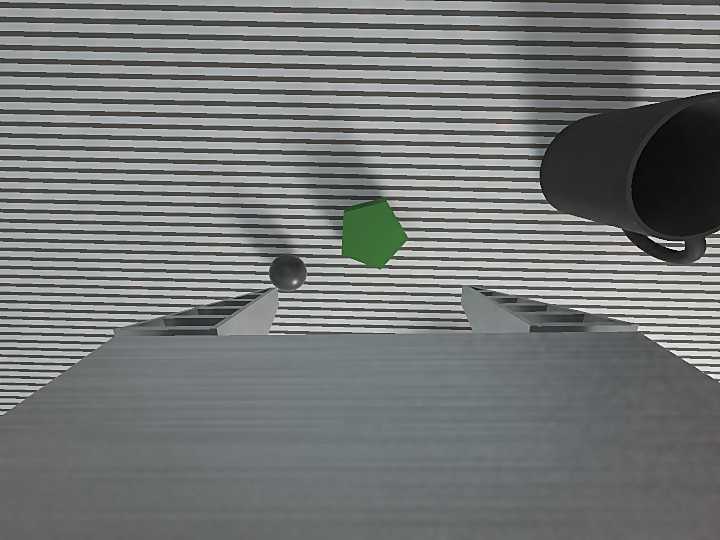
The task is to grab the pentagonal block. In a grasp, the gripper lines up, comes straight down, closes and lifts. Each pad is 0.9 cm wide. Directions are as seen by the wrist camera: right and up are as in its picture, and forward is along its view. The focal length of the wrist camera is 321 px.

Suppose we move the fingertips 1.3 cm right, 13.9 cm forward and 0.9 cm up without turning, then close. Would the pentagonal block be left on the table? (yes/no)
yes

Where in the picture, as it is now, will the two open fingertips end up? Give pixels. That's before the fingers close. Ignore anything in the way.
(331, 273) and (426, 272)
